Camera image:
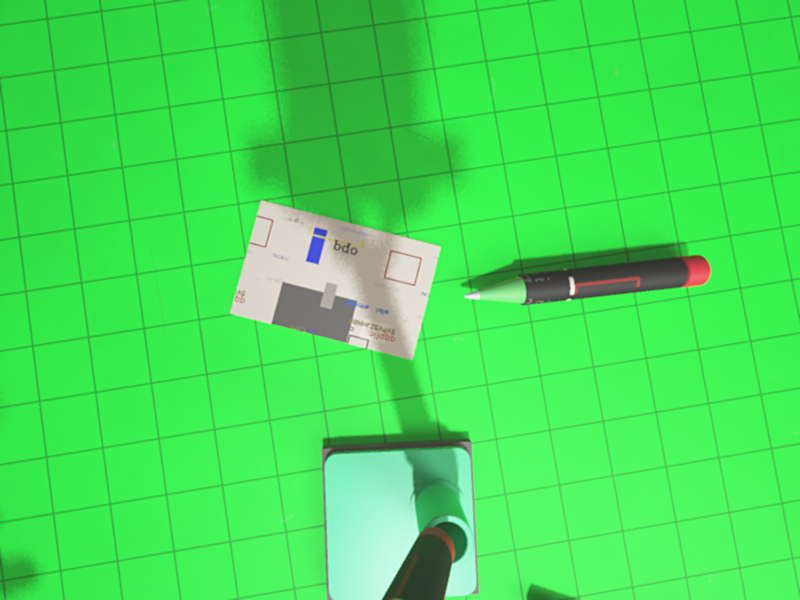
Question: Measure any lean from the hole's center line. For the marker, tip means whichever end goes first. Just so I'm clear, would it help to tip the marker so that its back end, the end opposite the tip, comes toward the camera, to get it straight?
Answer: No
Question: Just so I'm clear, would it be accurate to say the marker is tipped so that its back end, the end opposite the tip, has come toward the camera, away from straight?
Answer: Yes
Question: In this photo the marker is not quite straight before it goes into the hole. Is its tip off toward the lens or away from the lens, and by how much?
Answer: Away from the lens, 18°
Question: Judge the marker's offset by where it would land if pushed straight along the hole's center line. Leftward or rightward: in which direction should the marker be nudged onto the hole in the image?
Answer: Rightward
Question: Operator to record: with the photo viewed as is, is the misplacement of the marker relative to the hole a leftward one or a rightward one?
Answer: Leftward
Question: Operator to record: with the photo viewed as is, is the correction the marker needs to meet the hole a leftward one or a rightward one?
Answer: Rightward
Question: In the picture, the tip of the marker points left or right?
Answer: right
